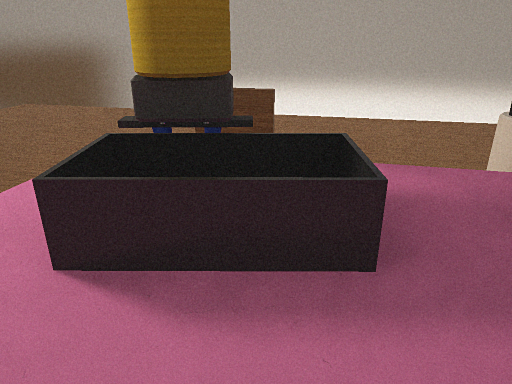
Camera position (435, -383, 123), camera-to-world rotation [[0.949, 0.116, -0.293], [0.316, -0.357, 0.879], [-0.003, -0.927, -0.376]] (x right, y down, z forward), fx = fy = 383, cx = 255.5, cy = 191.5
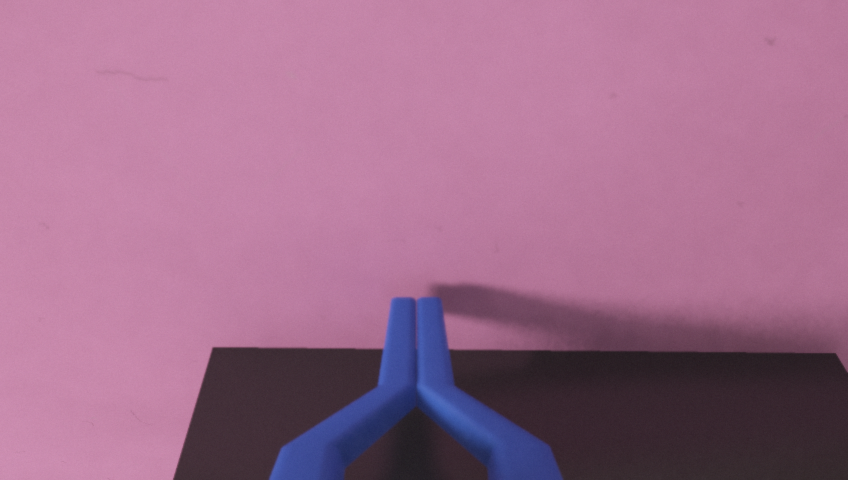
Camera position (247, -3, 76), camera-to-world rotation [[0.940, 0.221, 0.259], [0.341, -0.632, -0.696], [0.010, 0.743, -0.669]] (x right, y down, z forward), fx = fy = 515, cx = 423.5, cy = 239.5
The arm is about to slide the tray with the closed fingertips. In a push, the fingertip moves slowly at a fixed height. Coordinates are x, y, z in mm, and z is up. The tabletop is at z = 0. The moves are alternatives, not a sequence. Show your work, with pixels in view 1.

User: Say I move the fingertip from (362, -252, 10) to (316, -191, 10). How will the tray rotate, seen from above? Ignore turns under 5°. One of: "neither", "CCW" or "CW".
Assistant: Center of mass: (221, 202)
Path: (195, 298) to (175, 227)
Looking along the push, its line passes 32 mm left of the center of mass.
Pushing on the left turns it clockwise.
Answer: CW

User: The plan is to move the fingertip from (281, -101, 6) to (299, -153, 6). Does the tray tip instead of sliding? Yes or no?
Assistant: Center of mass: (221, 202)
Path: (191, 180) to (181, 206)
The push is 6 mm up, and the edge of the base is 56 mm past the center of mass.
Tipping takes table friction over about 9.3, and most tables have less.
Answer: No
